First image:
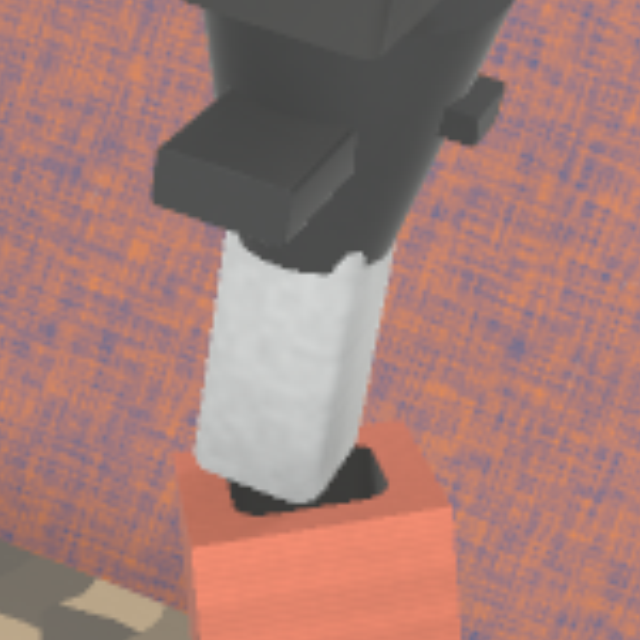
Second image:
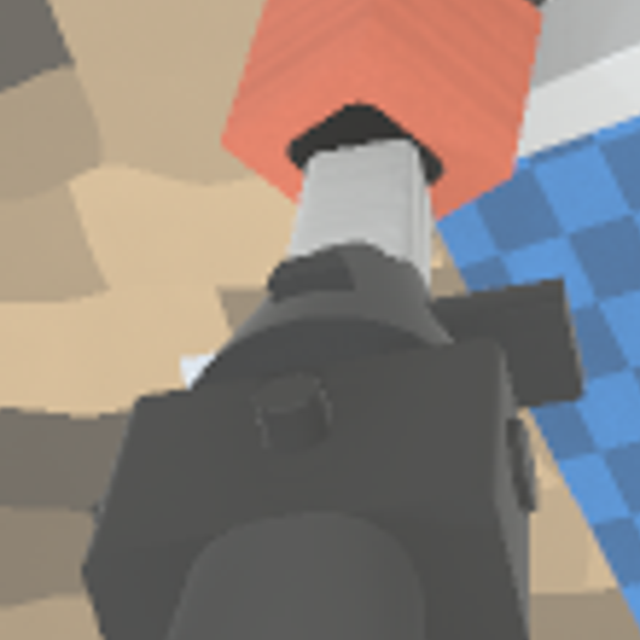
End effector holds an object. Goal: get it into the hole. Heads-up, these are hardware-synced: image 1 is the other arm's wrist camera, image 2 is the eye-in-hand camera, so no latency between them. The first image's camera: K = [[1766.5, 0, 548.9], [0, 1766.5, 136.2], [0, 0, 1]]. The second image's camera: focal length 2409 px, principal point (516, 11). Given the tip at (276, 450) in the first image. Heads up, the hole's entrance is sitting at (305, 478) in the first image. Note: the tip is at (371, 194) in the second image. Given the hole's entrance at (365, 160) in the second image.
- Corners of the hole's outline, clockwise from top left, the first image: (221, 462), (367, 440), (394, 495), (237, 520)
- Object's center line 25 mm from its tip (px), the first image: (340, 73)
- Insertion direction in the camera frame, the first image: [0.05, 0.98, 0.21]
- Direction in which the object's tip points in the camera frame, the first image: [-0.20, 0.87, 0.45]
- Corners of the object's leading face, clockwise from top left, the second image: (302, 153), (415, 133), (439, 235), (328, 254)
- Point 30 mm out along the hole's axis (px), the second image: (273, 518)
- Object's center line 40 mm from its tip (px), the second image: (318, 529)
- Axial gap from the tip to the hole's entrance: 1.8 mm
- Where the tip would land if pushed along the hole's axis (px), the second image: (376, 176)
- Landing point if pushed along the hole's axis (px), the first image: (278, 479)
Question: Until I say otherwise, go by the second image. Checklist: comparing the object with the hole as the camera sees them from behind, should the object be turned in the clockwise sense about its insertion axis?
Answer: No
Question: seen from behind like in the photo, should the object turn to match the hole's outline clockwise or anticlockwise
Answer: anticlockwise
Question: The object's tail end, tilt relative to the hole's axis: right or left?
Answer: Right
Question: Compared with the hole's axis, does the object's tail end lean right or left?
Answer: Right
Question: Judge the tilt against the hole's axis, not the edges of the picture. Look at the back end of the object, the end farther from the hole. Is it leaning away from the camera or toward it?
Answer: Toward it
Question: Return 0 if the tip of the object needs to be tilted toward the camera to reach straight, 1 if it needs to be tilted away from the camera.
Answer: 0
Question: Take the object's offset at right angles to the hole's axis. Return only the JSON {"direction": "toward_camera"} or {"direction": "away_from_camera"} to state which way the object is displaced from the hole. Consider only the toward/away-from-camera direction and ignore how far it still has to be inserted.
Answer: {"direction": "away_from_camera"}
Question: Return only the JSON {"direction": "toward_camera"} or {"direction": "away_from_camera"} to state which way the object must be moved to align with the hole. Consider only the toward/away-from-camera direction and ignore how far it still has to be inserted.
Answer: {"direction": "toward_camera"}
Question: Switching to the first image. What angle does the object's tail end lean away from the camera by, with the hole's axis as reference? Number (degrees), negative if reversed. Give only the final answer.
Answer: -18
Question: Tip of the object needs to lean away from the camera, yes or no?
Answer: No
